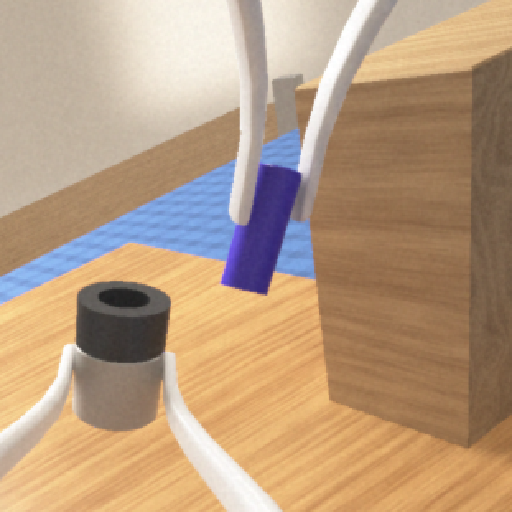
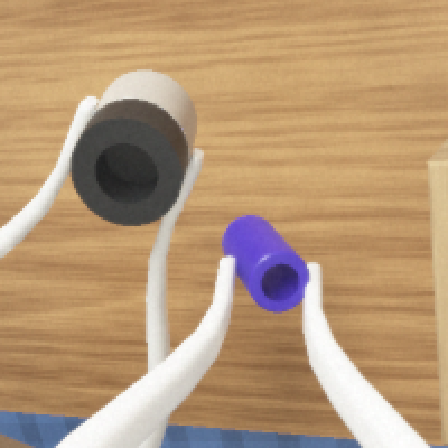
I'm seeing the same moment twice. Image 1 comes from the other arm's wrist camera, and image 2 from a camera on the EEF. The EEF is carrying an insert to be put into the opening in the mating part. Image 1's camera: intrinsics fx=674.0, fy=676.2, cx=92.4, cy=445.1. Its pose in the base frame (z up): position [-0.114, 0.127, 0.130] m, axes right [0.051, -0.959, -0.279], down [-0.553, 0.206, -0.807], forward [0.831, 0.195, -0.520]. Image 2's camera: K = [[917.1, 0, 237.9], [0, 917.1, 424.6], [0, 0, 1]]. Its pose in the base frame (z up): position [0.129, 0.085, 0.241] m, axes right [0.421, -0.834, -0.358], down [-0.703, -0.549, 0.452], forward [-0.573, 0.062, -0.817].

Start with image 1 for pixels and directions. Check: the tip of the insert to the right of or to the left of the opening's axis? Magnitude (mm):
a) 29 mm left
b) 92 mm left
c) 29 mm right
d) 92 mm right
c
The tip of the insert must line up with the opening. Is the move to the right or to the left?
Left
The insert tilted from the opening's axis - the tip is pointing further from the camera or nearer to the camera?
Nearer
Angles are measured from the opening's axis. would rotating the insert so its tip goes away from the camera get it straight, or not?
yes
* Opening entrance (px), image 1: (124, 297)
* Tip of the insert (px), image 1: (243, 289)
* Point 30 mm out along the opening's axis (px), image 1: (134, 170)
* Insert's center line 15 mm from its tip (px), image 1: (261, 226)
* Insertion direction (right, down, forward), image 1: [-0.05, 0.83, 0.56]
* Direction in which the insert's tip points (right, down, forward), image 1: [-0.22, 0.93, 0.30]
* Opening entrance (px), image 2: (126, 174)
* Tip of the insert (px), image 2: (249, 242)
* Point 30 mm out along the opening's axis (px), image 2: (99, 238)
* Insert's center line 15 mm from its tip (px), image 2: (264, 262)
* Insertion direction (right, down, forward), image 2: [0.06, -0.61, 0.79]
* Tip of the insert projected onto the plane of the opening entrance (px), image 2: (250, 233)
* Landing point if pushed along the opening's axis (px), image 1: (240, 306)
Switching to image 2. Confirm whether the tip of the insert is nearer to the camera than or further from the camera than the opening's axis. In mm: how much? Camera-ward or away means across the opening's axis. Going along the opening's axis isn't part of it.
5 mm further
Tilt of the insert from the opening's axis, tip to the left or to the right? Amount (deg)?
11 degrees left
